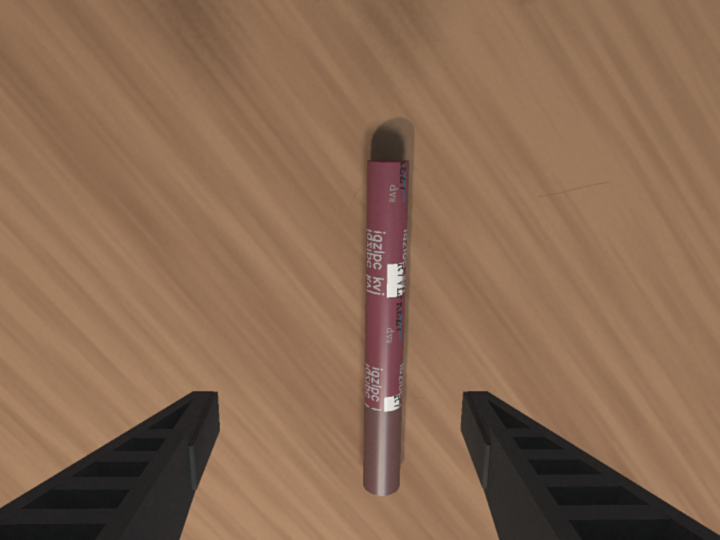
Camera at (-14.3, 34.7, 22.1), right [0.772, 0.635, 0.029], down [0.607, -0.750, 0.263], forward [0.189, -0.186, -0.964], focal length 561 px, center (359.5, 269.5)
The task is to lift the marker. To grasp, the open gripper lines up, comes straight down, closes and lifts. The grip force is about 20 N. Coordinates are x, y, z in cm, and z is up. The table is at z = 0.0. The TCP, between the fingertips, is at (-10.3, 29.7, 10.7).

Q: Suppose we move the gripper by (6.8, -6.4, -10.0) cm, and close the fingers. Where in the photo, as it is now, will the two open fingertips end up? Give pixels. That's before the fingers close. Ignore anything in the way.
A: (308, 483) and (432, 482)

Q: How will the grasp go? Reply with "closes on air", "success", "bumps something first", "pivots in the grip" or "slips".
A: success

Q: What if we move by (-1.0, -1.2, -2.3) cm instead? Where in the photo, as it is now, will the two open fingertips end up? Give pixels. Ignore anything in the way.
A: (180, 378) and (387, 378)

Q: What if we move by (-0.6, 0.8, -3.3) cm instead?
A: (242, 318) and (439, 319)

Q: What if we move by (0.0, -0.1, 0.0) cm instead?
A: (217, 412) and (459, 412)

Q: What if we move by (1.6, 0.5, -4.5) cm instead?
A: (301, 353) and (479, 353)

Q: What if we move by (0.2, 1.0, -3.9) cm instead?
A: (274, 322) and (462, 323)

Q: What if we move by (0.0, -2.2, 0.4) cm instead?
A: (159, 486) and (401, 484)
